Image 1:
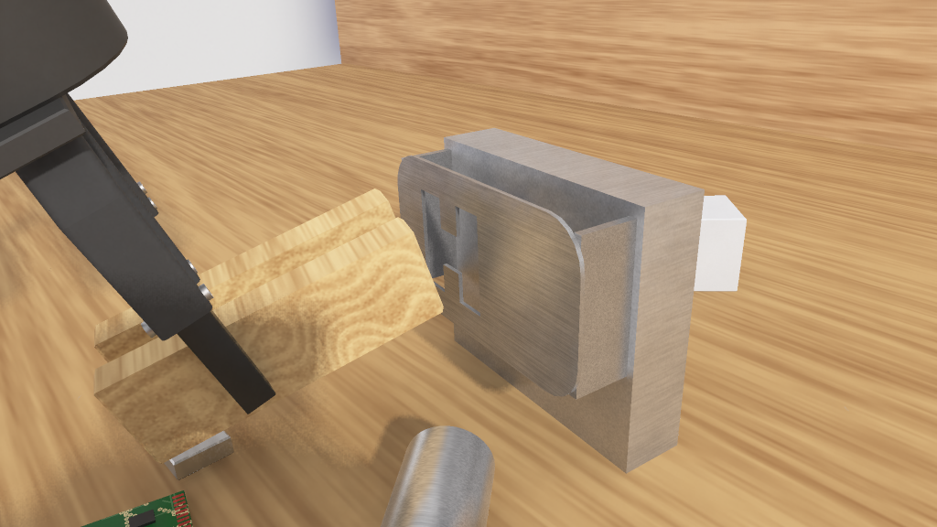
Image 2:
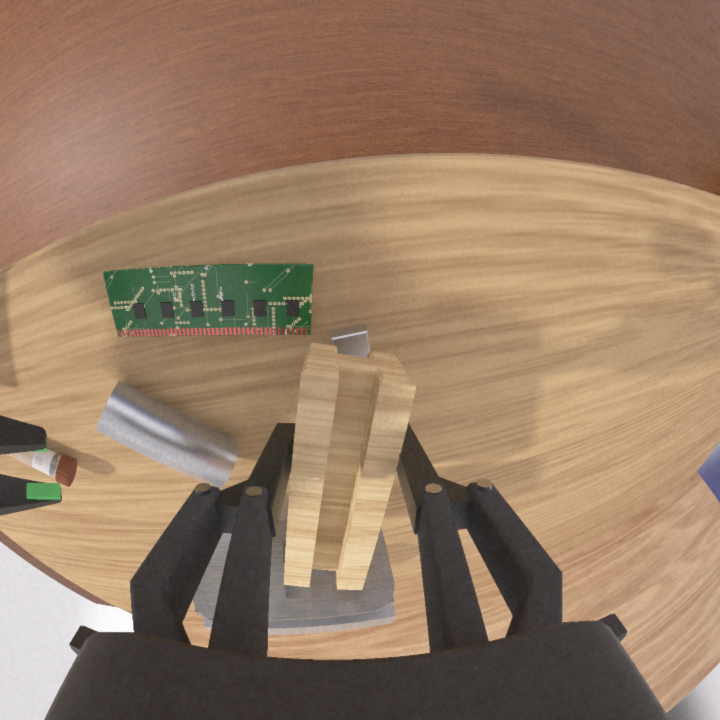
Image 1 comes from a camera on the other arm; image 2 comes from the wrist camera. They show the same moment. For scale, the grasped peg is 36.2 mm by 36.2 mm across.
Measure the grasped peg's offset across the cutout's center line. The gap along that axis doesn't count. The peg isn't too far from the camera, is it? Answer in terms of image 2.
No, it isn't.

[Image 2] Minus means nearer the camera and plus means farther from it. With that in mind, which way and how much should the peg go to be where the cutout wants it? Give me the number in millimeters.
+4.3 mm

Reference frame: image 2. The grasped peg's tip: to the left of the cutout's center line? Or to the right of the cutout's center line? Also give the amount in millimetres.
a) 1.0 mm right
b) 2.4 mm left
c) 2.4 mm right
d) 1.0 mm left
c

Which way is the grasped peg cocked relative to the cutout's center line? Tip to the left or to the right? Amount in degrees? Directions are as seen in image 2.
11° left

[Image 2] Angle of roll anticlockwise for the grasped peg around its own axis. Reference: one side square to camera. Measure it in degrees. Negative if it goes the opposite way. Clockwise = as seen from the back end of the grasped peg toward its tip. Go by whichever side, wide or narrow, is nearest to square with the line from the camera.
7

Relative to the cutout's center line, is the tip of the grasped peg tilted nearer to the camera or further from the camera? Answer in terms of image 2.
Nearer

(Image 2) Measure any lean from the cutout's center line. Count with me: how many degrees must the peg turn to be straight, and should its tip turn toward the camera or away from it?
18 degrees, away from the camera.

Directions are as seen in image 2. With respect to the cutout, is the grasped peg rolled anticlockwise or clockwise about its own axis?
Clockwise

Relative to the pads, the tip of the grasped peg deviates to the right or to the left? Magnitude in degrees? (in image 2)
9° left

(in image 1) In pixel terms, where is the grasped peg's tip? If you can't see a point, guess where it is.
(411, 247)

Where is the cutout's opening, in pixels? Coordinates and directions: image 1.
(449, 251)

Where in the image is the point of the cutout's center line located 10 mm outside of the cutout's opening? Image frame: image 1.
(426, 257)

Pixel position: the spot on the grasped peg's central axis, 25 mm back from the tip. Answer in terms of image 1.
(348, 280)

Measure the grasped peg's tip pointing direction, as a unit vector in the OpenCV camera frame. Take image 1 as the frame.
[0.87, -0.46, 0.19]

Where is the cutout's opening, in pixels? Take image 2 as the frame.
(318, 564)

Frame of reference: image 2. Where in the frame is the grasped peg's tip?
(322, 561)

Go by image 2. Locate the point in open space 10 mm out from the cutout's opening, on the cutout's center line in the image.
(317, 557)

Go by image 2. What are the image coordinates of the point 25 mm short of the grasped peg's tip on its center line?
(328, 528)

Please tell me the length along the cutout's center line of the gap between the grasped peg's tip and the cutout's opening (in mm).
14.3

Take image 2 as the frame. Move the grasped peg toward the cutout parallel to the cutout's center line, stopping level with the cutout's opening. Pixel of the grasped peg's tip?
(324, 570)

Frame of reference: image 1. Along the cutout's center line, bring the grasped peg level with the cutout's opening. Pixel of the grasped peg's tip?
(445, 238)
